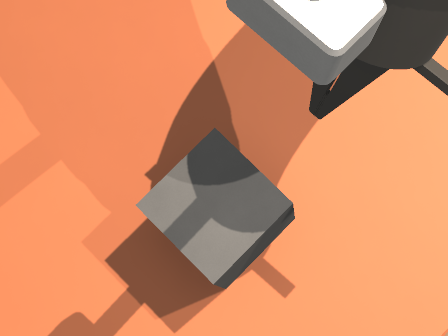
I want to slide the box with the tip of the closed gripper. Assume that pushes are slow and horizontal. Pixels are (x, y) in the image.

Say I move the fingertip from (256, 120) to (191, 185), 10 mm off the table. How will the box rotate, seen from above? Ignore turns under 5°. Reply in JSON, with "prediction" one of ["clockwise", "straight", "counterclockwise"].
{"prediction": "counterclockwise"}
